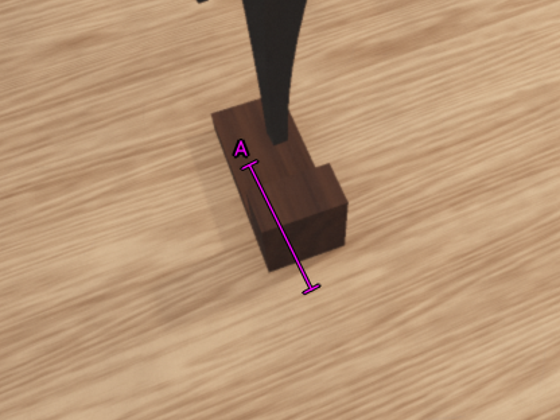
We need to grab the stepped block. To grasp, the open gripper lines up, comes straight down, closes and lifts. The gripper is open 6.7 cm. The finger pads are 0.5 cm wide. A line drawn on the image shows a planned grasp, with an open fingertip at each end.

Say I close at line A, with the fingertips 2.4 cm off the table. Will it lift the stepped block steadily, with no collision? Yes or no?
Yes
